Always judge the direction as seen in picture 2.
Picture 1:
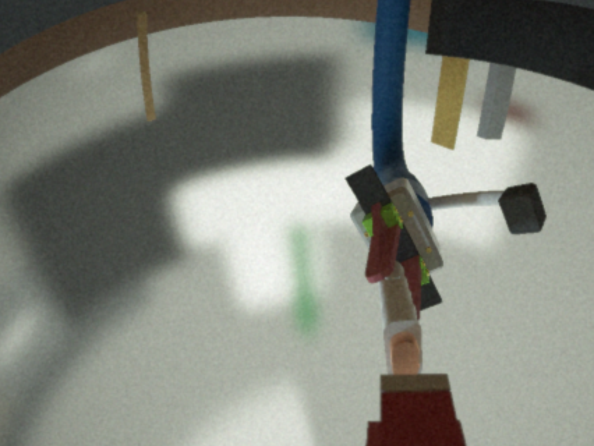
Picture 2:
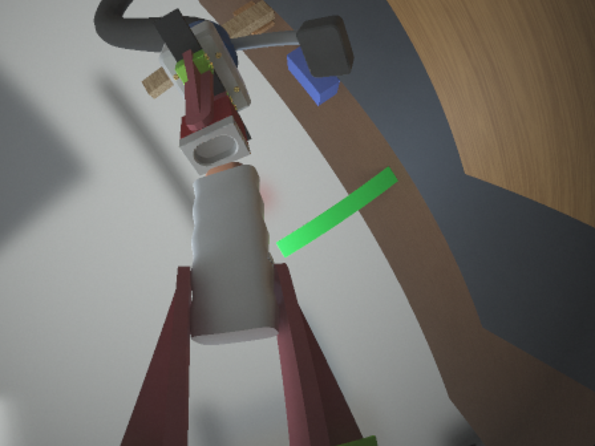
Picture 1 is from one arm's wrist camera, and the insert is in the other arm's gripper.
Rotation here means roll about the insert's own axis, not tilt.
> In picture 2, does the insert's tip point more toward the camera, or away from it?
Away
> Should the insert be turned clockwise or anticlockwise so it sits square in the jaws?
Clockwise
